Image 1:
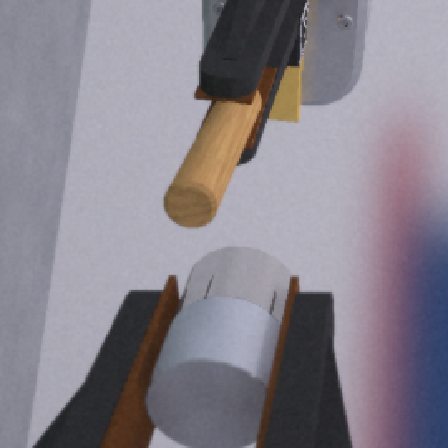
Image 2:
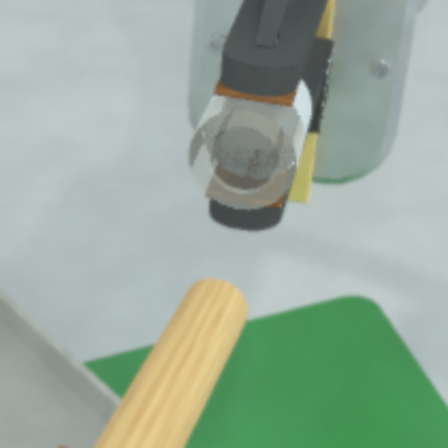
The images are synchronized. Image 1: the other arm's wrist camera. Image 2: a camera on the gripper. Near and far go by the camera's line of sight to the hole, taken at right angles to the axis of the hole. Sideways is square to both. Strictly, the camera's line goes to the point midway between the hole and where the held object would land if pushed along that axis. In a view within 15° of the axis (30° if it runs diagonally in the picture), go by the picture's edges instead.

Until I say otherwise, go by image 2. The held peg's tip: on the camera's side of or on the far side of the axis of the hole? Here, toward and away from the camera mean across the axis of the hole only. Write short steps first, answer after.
Image 2: leading end at [218, 304], hole at [242, 161]
Image 1: leading end at [189, 206], hole at [242, 290]
Let g be the gap along the axis, d the offset away from image 2's camera, and s the offset to the right in image 2
s ≈ 3.5 mm
In image 2 it looks 21.0 mm out along the axis: 0.43 g + 0.9 d - 0.02 s = 21.0
In image 1 it looks 11.8 mm out along the axis: 0.65 g - 0.36 d + 0.66 s = 11.8
Solving: g = 21.8 mm, d = 13.0 mm
Answer: Far side

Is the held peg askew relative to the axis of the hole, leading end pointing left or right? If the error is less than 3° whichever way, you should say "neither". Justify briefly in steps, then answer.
Leading end at [218, 304]
30 mm back along its center line: [150, 427]
If it were straight, that would be at [177, 429]
The difference has a component of 25.6 px left
At about 8.14 px/mm, that's 25.6 / 8.14 = 3.1 mm
Its rear end leans asin(3.1 / 30) = 6° that way, so its leading end points right
Answer: Right
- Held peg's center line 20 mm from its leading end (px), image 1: [212, 159]
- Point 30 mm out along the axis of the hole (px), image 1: [272, 185]
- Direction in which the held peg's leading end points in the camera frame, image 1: [0.02, 0.37, -0.93]
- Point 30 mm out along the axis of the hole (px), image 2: [209, 251]
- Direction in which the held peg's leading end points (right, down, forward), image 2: [0.14, -0.47, 0.87]
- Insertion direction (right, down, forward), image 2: [0.03, -0.48, 0.88]
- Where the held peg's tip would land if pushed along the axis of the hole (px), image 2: [240, 235]
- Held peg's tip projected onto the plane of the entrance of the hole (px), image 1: [156, 285]
